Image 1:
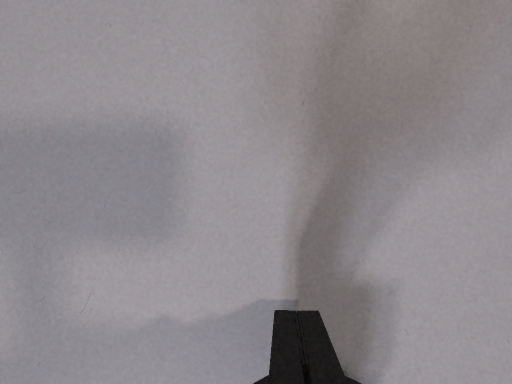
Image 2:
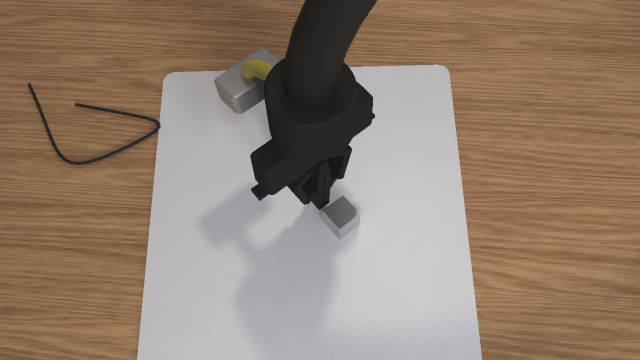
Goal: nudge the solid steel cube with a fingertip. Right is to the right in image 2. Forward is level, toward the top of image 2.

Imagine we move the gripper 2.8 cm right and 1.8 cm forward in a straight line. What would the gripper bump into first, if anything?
Nothing
